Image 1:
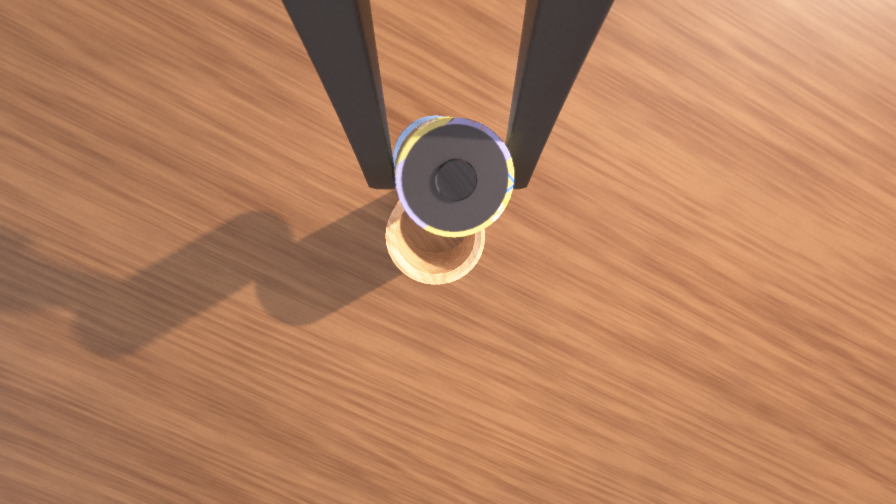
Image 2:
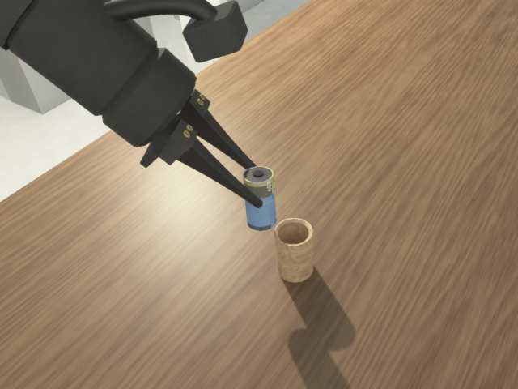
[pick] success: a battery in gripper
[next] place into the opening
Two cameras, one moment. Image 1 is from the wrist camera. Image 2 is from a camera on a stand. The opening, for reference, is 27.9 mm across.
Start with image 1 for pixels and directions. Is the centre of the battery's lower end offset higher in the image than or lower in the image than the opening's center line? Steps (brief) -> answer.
Tip at (435, 158), opening at (435, 237)
Gap along the axis ≈ 10.2 mm
Pushed straight in, it lands at (435, 156)
Its miss has a component of 81.2 px up in the image
Scale that way ≈ 2.93 px/mm
Offset = 81.2 / 2.93 = 27.7 mm
Answer: Higher

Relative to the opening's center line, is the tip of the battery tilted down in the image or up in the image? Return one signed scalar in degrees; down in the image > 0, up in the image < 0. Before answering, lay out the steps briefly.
Tip at (435, 158)
50 mm back along its center line: (455, 179)
If it were straight, that would be at (429, 178)
The difference has a component of 1.7 px down in the image
At about 4.64 px/mm, that's 1.7 / 4.64 = 0.4 mm
Its tail end leans asin(0.4 / 50) = 0° that way
Answer: 0

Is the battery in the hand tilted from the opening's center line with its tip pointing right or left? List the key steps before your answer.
Tip at (435, 158)
50 mm back along its center line: (455, 179)
If it were straight, that would be at (429, 178)
The difference has a component of 26.6 px right
At about 4.63 px/mm, that's 26.6 / 4.63 = 5.7 mm
Its tail end leans asin(5.7 / 50) = 7° that way, so its tip points left
Answer: Left
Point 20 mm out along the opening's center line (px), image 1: (433, 252)
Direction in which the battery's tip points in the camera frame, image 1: [-0.11, -0.27, 0.96]
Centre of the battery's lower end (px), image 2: (261, 221)
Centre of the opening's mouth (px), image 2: (293, 231)
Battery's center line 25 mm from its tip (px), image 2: (259, 198)
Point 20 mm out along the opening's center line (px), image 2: (292, 215)
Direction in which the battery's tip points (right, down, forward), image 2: [0.06, 0.83, 0.55]
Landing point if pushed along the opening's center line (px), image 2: (262, 230)
